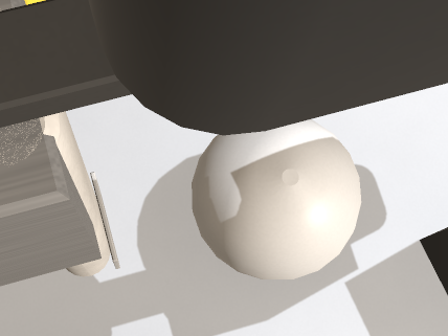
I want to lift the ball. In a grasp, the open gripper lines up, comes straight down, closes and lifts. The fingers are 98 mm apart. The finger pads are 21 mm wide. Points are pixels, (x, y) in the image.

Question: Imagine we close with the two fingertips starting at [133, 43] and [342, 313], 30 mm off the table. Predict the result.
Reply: It's held firmly, and lifts cleanly.
